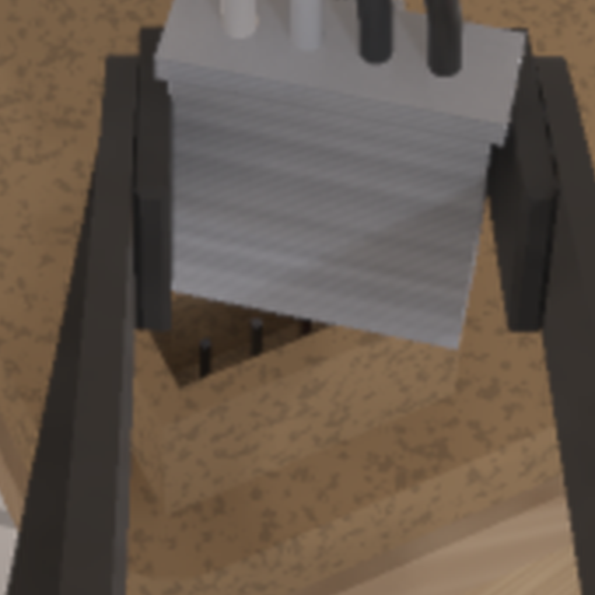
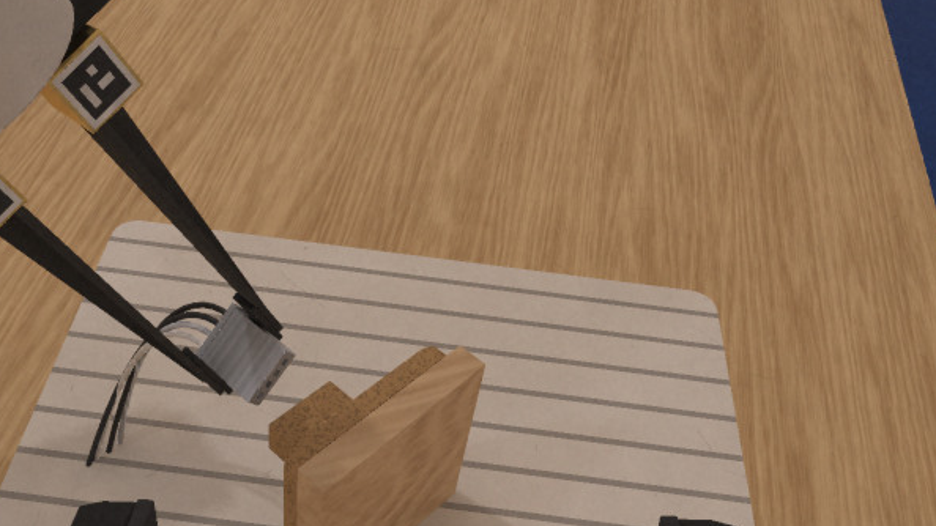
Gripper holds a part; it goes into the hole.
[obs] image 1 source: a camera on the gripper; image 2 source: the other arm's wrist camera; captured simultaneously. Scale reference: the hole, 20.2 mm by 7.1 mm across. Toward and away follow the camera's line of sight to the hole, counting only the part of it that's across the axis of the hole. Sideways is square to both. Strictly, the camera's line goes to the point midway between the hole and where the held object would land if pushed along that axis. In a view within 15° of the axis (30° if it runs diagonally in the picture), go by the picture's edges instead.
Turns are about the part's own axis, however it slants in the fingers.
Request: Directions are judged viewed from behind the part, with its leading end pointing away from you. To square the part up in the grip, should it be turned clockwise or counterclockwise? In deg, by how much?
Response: counterclockwise, 14 degrees
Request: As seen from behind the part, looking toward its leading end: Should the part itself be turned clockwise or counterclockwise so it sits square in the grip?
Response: counterclockwise
